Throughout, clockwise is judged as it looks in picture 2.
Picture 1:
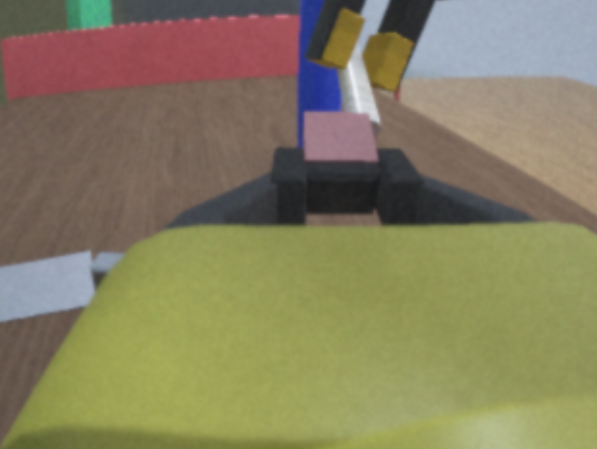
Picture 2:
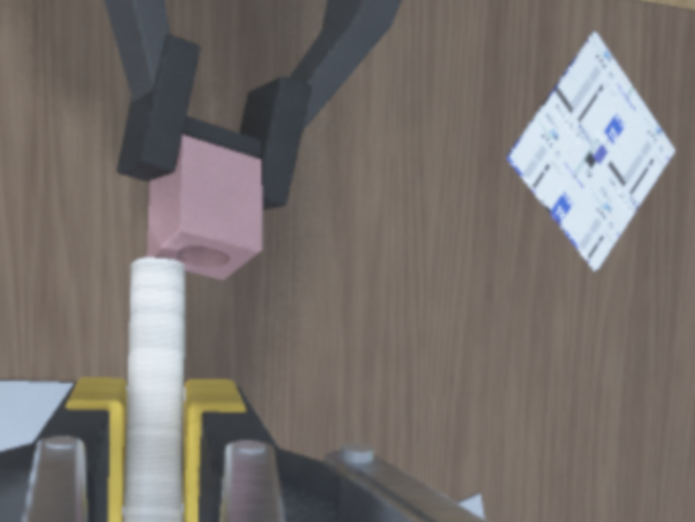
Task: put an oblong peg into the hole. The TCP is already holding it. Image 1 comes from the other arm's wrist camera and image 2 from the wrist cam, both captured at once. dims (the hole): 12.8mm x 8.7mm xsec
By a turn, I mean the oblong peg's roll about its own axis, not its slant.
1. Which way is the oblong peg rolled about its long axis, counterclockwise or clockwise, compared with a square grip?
Clockwise
